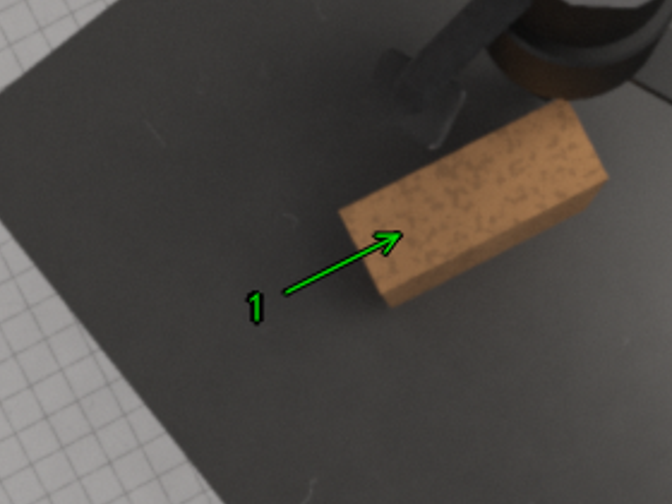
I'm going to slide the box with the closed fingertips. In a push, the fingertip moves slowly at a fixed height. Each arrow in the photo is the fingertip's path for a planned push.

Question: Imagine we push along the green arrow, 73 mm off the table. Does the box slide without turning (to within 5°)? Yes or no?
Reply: Yes
